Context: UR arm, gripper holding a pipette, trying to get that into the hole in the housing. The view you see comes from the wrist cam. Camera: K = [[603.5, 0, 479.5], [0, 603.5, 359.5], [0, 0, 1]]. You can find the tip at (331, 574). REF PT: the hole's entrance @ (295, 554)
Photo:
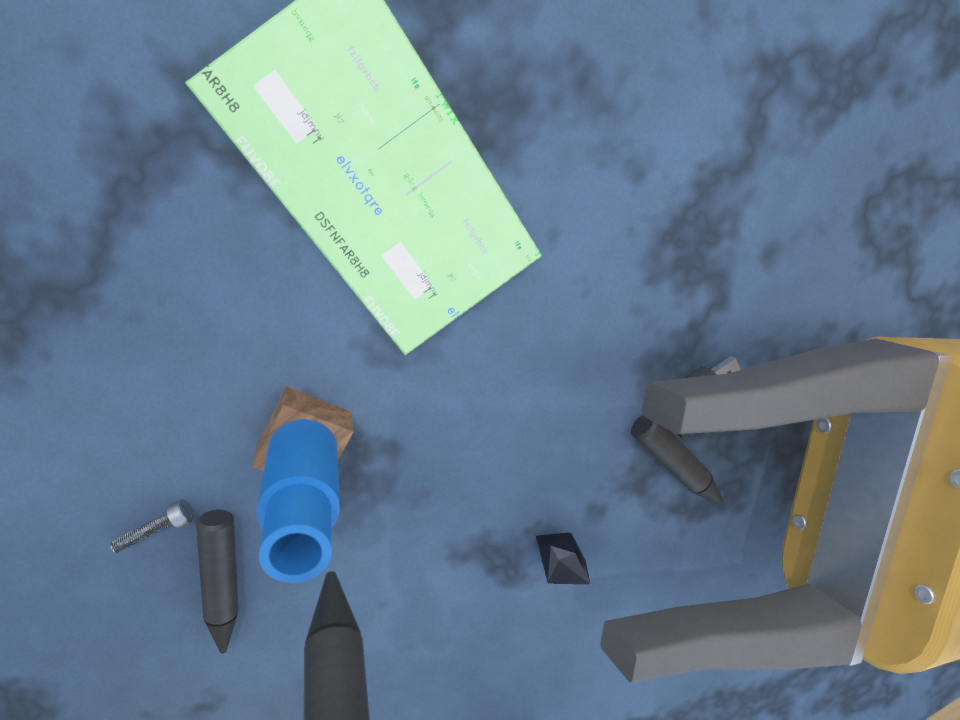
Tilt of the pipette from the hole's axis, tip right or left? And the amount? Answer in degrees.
Left, 2 degrees

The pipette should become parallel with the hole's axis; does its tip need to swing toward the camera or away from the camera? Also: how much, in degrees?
Away, 10 degrees

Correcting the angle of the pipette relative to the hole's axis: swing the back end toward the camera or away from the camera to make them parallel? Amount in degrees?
Toward, 10 degrees

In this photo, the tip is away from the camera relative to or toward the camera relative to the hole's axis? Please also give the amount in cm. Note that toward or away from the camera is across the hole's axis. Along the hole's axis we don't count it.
Toward, 0.10 cm

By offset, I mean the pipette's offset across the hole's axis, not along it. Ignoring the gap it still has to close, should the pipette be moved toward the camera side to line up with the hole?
No

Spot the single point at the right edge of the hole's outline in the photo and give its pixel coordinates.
(321, 553)

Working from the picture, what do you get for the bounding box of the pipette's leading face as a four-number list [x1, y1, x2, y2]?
[325, 571, 336, 577]

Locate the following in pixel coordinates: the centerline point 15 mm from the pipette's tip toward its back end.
(333, 639)

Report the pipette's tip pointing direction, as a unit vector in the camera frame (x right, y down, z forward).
[-0.24, -0.51, 0.83]

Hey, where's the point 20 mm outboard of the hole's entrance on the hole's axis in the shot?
(290, 623)

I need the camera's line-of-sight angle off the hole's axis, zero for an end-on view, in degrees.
38 degrees

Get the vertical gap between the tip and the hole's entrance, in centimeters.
0.84 cm

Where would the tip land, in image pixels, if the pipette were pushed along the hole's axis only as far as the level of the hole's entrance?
(330, 548)

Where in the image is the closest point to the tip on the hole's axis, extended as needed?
(293, 580)

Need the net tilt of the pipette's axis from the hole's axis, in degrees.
10 degrees
